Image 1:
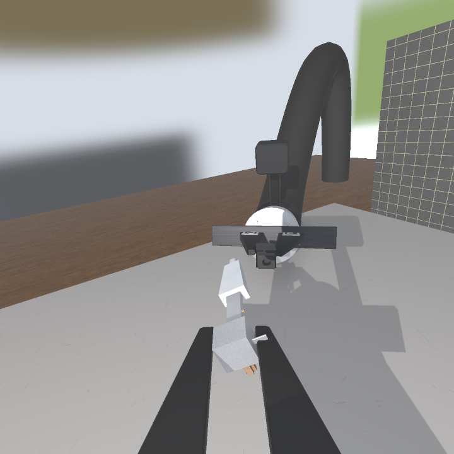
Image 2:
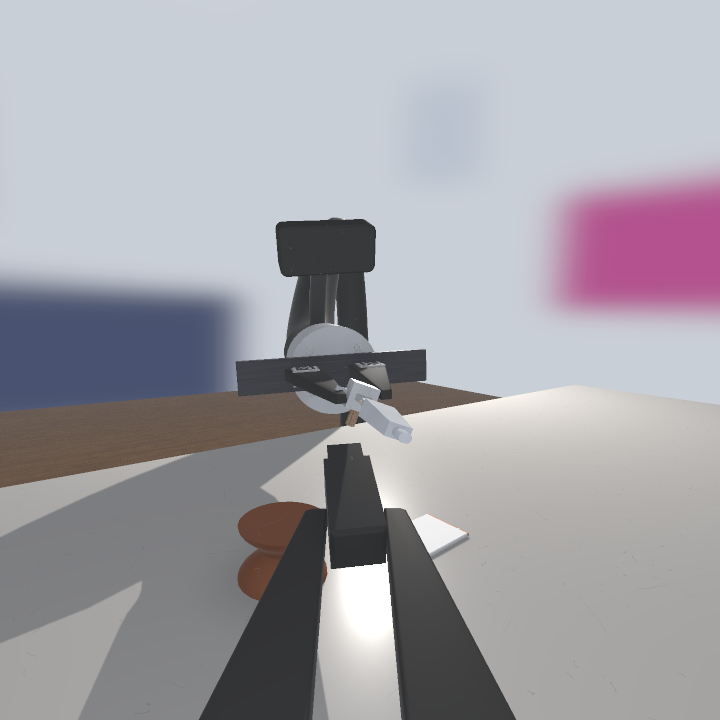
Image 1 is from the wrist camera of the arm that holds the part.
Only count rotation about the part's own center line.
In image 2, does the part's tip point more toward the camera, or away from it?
Toward
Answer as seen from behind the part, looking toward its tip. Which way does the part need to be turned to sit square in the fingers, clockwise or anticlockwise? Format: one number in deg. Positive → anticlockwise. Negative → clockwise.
-24
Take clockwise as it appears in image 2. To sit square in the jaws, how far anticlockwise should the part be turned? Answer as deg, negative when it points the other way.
+24
